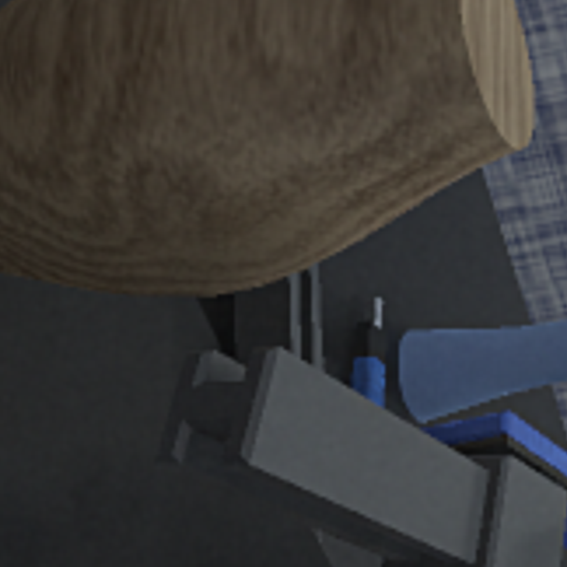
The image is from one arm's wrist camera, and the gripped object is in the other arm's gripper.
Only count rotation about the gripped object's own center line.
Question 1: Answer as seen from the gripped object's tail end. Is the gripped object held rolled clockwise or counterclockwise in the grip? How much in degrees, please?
10° counterclockwise

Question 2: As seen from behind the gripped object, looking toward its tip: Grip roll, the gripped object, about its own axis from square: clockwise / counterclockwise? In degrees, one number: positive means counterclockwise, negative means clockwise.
10
